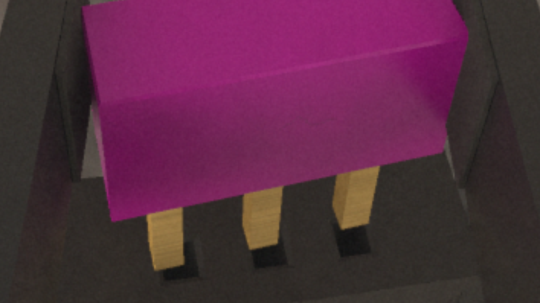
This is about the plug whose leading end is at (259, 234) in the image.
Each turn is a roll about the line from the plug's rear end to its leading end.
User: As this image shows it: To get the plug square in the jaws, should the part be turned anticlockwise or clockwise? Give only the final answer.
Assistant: clockwise

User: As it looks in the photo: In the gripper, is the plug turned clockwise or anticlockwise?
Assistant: anticlockwise

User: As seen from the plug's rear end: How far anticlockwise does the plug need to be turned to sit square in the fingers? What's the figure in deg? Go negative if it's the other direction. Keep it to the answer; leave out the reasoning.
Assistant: -15
